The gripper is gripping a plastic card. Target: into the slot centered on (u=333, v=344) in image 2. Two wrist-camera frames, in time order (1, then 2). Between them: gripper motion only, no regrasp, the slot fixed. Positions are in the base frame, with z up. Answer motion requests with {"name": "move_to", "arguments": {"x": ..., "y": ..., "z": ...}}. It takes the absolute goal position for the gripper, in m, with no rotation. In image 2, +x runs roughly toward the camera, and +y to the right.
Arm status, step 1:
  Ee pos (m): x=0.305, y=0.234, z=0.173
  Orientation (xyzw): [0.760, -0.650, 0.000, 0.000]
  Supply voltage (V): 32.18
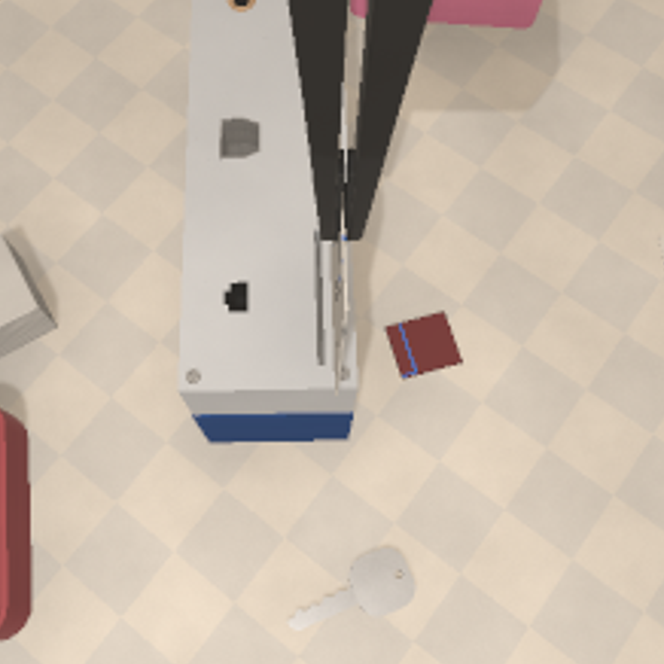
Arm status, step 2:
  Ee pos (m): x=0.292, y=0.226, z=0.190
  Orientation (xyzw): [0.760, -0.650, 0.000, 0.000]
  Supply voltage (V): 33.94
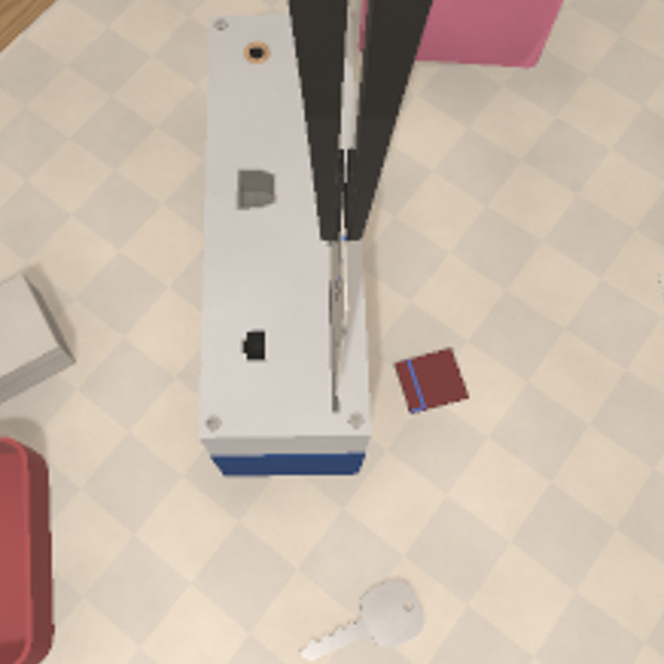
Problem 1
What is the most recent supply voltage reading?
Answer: 33.94 V
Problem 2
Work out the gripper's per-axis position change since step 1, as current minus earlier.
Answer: x=-0.013, y=-0.008, z=0.017
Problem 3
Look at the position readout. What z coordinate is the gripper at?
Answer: 0.190
